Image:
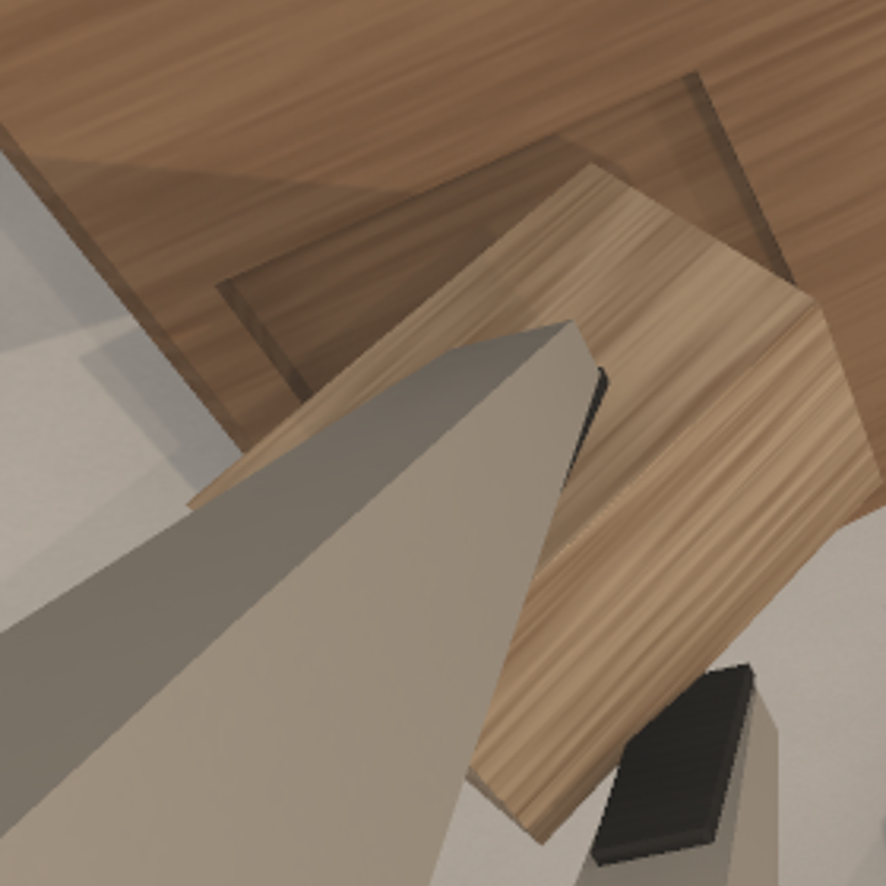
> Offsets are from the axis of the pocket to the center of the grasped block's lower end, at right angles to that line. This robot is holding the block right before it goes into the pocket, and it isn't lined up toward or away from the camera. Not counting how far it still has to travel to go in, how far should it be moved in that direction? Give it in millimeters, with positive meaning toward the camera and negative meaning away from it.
+1.6 mm
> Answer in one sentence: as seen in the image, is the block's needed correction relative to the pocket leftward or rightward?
Its needed correction is rightward.
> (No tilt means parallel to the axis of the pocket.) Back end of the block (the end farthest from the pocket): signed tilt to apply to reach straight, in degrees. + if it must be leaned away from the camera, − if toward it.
-7°
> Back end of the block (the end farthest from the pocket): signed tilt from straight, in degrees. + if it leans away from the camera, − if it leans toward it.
7°
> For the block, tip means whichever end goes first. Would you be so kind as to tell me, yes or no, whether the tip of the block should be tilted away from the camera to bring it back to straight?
Yes
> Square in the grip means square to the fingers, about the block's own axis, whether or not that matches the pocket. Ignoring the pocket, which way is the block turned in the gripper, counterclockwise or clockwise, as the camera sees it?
It's turned counterclockwise in the gripper.
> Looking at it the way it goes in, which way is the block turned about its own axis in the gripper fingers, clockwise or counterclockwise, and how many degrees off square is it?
10° counterclockwise
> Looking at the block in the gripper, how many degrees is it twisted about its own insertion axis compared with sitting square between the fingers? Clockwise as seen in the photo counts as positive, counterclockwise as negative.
-10°
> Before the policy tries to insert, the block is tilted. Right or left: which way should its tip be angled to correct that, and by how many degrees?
Right, 28 degrees
